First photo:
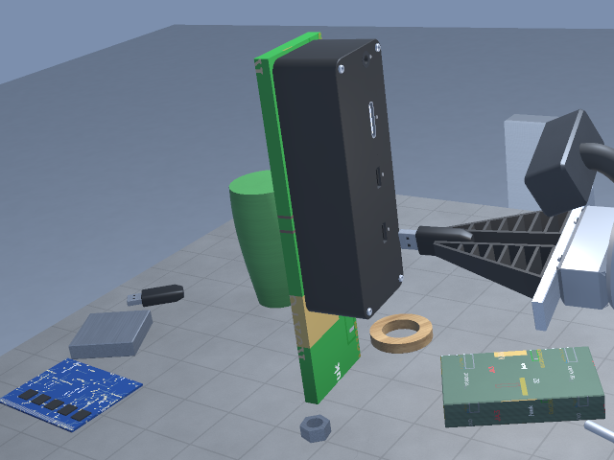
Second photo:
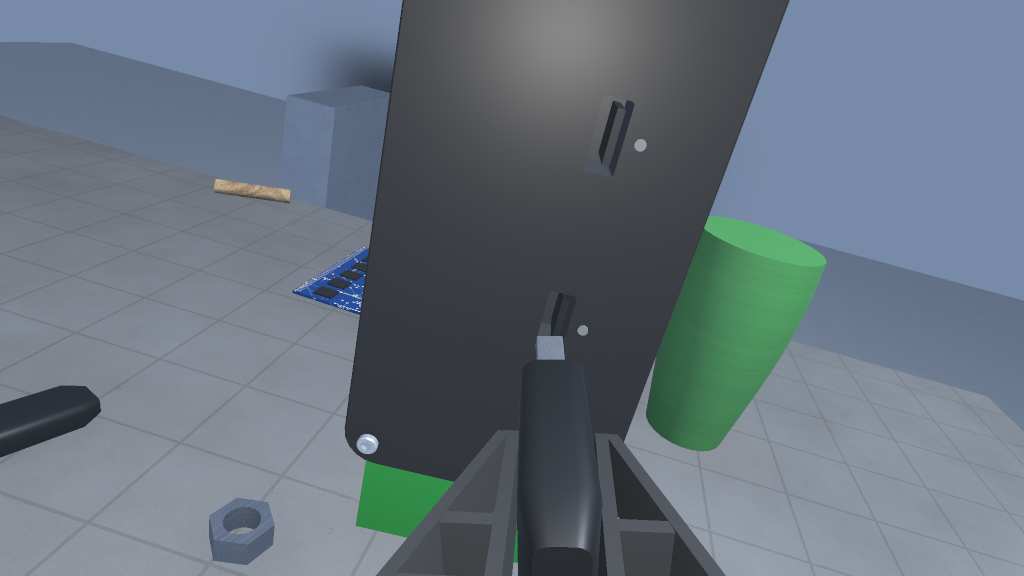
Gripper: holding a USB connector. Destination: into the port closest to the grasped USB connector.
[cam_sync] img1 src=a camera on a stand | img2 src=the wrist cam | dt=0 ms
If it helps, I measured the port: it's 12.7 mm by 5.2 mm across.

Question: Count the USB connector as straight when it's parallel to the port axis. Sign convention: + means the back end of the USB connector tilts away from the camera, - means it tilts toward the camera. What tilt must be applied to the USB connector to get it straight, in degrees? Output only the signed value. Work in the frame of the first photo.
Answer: -3
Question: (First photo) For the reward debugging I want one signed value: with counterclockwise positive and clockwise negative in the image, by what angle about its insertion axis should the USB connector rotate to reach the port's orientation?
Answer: -14°
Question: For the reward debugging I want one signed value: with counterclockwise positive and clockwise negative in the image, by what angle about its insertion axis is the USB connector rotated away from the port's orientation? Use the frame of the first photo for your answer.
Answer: 14°
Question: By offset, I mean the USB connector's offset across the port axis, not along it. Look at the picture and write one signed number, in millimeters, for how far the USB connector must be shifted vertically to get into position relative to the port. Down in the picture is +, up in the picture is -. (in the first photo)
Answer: -3 mm
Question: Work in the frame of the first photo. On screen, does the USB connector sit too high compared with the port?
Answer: No
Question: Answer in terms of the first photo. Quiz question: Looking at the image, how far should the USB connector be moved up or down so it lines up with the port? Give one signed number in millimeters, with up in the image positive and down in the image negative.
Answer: +3 mm
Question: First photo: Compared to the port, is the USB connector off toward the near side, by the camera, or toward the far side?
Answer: Toward the far side, 1 mm.
